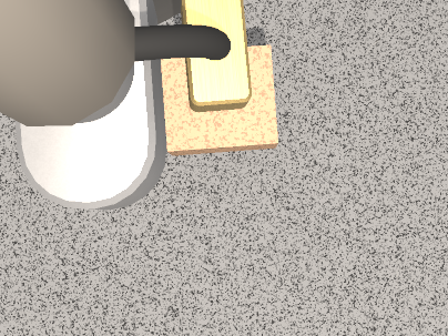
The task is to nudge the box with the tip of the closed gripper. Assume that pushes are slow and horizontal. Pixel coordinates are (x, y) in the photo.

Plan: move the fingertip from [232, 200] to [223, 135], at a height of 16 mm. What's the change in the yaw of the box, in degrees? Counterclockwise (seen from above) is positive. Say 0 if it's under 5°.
0

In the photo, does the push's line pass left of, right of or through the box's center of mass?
Through it

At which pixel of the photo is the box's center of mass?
[220, 102]
